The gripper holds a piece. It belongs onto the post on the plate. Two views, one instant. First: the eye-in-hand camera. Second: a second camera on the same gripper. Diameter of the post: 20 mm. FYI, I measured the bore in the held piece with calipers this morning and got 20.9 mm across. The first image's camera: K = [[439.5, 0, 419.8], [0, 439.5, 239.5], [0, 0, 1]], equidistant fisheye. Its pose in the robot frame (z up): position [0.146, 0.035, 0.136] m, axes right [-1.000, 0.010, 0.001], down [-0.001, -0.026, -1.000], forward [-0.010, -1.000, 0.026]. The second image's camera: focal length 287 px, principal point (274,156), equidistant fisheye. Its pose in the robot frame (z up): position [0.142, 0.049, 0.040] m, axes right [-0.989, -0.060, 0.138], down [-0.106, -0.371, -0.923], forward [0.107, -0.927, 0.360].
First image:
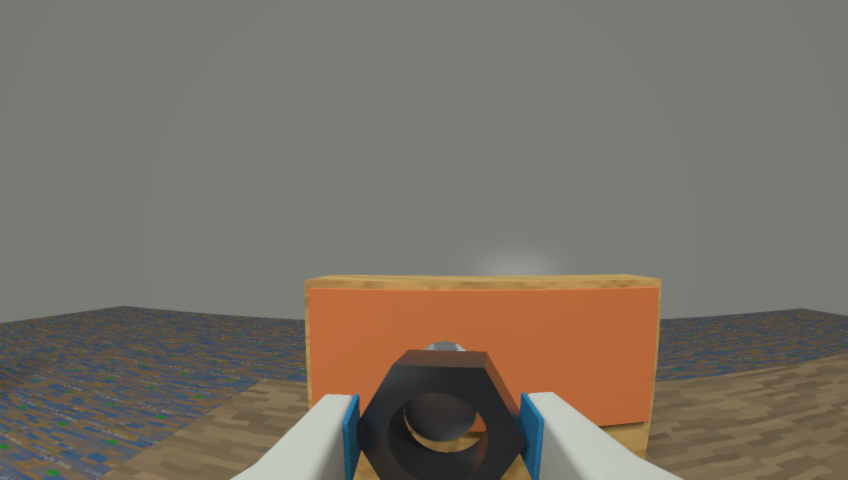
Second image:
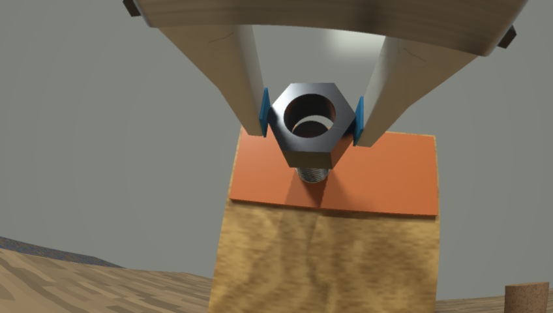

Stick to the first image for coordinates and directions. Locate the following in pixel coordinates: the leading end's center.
(446,413)

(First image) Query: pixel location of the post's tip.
(440,409)

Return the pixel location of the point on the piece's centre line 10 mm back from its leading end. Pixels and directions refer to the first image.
(441,428)

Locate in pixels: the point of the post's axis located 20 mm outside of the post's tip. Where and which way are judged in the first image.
(436,442)

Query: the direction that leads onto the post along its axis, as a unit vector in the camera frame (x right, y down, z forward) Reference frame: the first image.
[0.08, 0.03, 1.00]

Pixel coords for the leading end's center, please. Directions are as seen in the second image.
(314,135)

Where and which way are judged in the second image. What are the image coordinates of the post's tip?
(310,138)

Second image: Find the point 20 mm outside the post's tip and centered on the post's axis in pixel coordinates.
(309,115)

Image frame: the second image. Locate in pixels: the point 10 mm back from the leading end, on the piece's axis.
(311,123)

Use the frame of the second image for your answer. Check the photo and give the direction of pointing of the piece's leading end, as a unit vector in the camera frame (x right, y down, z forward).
[0.23, 0.41, 0.88]

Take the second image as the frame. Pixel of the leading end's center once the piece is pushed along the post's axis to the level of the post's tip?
(314,138)

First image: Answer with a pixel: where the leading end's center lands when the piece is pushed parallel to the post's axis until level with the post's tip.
(446,409)

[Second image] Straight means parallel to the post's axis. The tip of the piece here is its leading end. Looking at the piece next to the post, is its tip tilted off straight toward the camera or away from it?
Its tip is tilted off toward the camera.

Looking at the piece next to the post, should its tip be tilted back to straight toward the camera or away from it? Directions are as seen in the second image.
Its tip should be tilted back away from the camera.

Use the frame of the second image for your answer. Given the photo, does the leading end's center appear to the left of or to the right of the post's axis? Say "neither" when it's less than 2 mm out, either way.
neither

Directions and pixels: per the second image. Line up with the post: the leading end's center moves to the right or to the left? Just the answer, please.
left

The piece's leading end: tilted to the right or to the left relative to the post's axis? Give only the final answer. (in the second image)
right

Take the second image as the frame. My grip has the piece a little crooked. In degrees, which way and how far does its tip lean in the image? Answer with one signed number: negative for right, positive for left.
-5°

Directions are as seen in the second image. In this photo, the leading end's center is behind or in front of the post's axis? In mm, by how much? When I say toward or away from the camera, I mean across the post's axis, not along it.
0.3 mm in front

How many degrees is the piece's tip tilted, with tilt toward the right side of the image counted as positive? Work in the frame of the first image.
5°

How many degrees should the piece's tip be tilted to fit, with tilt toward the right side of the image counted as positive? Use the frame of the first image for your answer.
-5°

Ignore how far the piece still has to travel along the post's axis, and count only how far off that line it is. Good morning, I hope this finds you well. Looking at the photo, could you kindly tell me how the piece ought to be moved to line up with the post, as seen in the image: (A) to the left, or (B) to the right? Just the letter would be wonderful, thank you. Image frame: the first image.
A

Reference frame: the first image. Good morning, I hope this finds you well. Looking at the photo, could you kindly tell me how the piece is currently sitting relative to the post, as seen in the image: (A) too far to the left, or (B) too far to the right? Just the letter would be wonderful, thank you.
B
